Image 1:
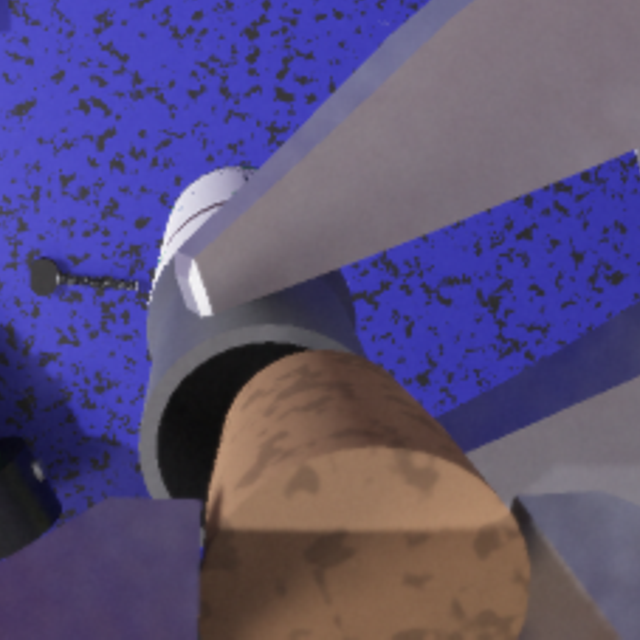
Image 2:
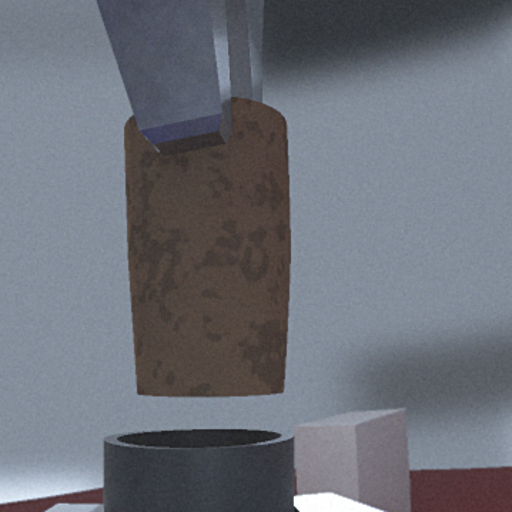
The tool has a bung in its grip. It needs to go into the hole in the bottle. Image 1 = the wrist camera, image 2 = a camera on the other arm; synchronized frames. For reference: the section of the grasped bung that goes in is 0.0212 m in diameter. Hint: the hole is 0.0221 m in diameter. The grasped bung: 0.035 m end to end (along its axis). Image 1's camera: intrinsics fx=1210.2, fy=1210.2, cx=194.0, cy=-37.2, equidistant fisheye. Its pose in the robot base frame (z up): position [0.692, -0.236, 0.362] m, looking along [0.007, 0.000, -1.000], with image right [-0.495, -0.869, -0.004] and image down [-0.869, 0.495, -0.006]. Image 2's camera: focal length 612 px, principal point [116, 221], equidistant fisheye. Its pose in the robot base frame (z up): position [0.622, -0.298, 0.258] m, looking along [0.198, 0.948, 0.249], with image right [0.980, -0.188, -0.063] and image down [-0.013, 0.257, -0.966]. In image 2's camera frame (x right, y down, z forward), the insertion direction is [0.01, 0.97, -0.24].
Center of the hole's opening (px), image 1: [268, 447]
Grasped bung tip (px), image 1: [321, 443]
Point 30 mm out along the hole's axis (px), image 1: [285, 574]
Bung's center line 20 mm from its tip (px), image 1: [343, 520]
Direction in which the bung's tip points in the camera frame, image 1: [0.01, 0.08, 1.00]
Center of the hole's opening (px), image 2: [199, 437]
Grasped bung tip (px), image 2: [210, 393]
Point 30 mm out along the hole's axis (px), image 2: [194, 219]
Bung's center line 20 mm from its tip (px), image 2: [208, 238]
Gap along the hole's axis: 0.006 m
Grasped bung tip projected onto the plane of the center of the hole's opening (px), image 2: [211, 441]
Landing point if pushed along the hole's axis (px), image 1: [315, 423]
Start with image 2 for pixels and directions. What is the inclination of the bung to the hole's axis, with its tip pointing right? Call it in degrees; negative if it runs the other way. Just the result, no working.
-1
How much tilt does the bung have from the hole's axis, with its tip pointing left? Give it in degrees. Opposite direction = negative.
1
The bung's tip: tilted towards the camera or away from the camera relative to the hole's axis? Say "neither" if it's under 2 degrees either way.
neither
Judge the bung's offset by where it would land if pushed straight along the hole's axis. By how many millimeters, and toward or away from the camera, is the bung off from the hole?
5 mm toward the camera.
